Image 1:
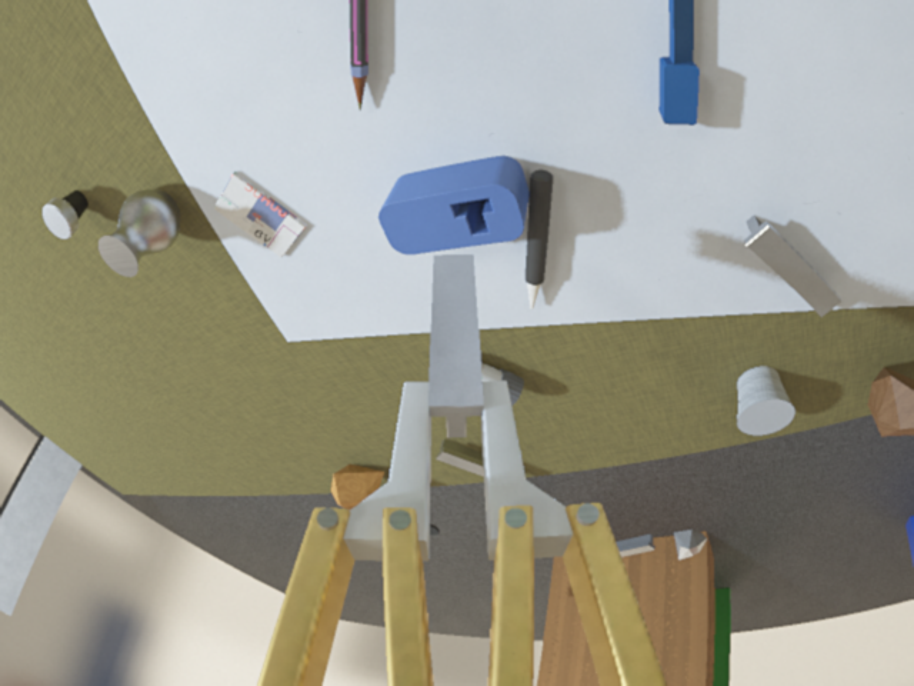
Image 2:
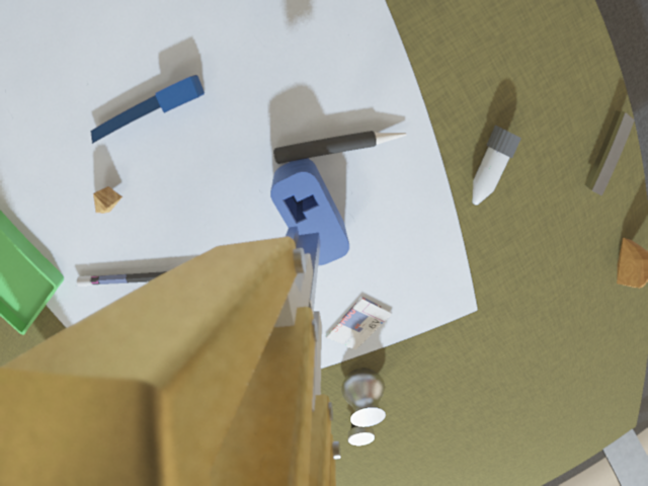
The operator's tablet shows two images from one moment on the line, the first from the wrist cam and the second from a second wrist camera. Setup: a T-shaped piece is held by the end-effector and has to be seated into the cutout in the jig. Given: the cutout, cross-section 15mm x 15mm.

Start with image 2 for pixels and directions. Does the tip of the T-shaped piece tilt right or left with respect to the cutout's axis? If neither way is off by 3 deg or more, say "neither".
Right

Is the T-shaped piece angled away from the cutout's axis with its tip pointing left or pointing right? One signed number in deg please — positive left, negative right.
-5

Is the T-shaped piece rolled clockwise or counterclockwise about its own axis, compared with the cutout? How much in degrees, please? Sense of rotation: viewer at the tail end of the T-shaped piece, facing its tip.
17 deg clockwise

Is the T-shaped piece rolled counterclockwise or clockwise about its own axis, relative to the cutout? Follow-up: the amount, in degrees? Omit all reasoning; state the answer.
17 deg clockwise

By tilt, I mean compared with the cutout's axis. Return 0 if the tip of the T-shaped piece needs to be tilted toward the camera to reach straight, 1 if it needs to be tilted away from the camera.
0

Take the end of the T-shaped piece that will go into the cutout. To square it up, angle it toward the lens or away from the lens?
Toward the lens

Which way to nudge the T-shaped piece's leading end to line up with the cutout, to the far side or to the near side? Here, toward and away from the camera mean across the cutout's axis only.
Near side

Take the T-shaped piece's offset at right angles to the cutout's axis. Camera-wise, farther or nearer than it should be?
Farther

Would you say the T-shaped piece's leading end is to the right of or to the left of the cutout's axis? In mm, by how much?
0.7 mm right
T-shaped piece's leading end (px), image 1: (453, 270)
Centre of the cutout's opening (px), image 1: (475, 218)
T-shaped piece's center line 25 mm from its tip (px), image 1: (454, 320)
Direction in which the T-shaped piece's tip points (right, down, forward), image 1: [-0.01, -0.70, 0.71]
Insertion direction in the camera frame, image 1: [0.19, -0.73, 0.65]
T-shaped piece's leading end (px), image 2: (305, 239)
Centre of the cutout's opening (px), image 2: (302, 205)
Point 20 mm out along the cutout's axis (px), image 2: (303, 223)
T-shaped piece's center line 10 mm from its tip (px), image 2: (303, 246)
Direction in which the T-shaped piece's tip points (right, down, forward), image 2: [0.02, -0.33, 0.94]
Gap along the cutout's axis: 31.2 mm
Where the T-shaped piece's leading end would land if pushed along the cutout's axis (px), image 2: (304, 209)
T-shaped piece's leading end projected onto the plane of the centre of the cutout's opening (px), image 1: (469, 218)
